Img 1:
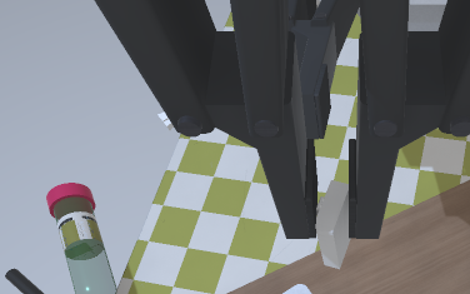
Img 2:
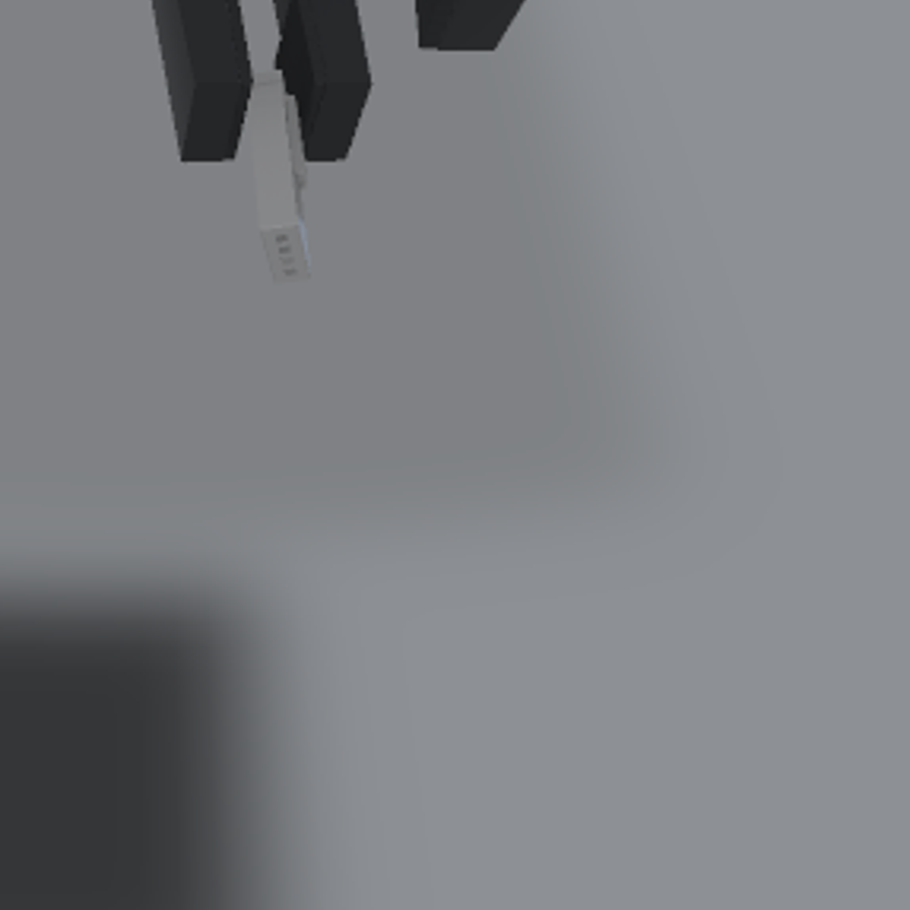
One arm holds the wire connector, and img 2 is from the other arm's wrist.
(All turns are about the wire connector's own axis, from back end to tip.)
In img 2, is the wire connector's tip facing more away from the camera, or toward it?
Toward

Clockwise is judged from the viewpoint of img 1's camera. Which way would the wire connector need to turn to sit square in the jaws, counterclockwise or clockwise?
Counterclockwise

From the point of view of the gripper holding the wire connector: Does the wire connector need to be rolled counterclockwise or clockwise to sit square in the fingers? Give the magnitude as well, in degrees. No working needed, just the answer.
Counterclockwise, 18.0 degrees
